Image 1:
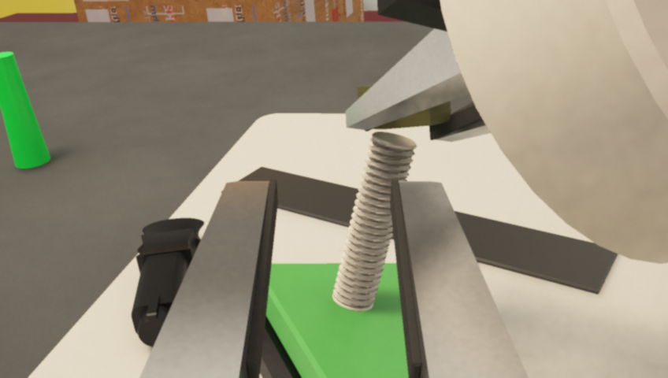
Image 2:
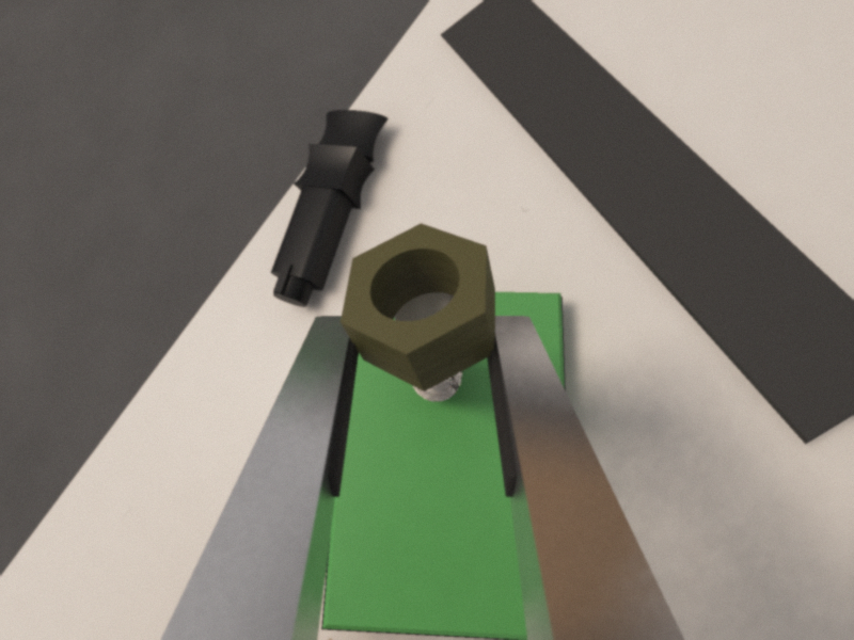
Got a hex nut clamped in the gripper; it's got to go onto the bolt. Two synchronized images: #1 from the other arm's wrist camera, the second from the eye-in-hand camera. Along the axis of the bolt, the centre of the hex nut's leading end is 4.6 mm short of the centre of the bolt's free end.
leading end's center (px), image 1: (405, 124)
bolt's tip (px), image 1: (394, 138)
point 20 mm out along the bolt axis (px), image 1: (414, 59)
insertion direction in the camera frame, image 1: [-0.21, 0.92, 0.33]
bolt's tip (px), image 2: (430, 315)
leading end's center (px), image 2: (430, 325)
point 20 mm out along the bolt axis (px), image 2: (426, 265)
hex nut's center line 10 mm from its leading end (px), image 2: (414, 284)
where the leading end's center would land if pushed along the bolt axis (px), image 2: (431, 334)
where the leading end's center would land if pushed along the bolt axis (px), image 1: (401, 142)

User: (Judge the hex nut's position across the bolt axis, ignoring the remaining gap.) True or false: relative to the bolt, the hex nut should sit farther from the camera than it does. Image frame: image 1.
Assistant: True

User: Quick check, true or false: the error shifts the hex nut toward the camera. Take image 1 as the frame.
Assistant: True

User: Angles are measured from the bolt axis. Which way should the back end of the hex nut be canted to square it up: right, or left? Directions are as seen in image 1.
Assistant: It should be canted right.

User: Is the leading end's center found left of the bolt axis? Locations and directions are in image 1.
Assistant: no

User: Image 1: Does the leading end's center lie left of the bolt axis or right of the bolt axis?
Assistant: right

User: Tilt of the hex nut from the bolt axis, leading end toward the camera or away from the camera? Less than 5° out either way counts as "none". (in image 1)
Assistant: toward

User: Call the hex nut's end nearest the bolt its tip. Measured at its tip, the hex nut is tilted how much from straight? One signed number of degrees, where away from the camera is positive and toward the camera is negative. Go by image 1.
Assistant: -8°

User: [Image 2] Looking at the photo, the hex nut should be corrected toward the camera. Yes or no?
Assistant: No
